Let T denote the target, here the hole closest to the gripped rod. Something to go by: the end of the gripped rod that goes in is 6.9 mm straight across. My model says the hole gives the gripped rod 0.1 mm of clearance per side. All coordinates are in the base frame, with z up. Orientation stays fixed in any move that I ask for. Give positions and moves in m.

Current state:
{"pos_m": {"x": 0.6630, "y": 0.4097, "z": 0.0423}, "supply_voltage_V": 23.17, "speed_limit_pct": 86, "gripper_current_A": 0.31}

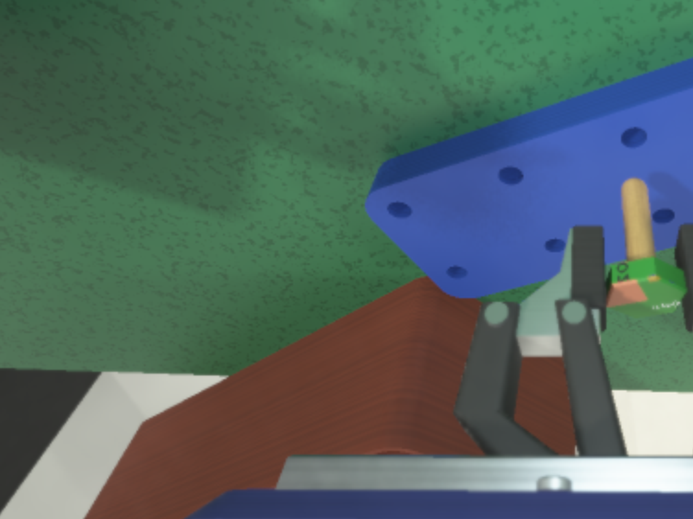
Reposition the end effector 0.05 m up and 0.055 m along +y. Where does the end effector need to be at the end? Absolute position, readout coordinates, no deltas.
{"x": 0.6630, "y": 0.4647, "z": 0.0923}
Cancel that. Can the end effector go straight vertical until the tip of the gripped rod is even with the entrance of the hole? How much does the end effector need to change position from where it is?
{"x": 0.0000, "y": 0.0000, "z": -0.0088}
